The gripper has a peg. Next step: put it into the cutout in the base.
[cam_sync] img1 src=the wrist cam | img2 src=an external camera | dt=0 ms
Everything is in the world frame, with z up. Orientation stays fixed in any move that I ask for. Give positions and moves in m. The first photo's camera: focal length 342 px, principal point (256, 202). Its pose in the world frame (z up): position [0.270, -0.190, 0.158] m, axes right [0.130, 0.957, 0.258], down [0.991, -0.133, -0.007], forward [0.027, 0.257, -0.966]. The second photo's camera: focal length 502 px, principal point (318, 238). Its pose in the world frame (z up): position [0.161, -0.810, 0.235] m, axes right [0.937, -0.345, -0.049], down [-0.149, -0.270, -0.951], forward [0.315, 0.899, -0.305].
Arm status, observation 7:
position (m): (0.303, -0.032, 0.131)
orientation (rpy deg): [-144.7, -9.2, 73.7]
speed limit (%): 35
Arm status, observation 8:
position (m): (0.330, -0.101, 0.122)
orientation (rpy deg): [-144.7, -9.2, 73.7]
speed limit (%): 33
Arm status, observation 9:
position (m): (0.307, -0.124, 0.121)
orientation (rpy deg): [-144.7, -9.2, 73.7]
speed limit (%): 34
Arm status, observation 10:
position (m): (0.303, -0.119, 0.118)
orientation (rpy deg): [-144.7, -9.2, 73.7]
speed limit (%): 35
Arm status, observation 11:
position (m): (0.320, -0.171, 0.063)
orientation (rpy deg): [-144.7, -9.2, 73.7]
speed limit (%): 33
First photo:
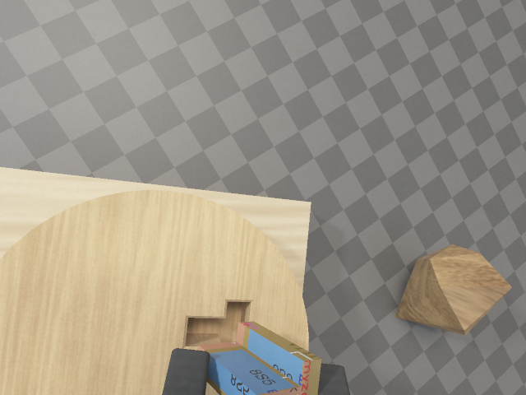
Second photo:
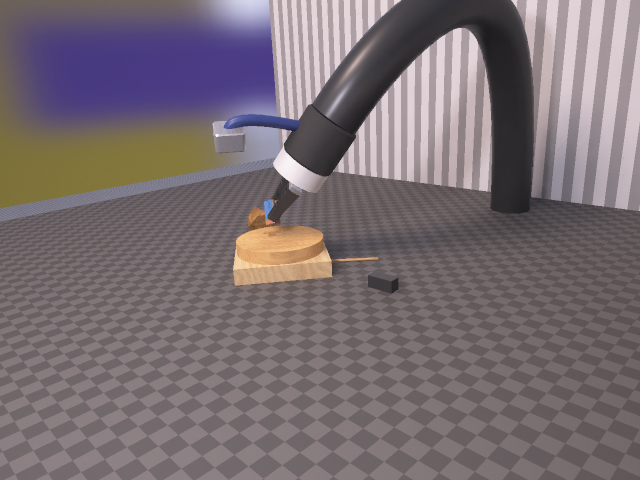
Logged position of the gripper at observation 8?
(0.330, -0.101, 0.122)
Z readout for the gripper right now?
0.063 m
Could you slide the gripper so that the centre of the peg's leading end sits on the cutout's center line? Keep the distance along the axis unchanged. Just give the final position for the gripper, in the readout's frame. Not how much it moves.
(0.319, -0.171, 0.063)
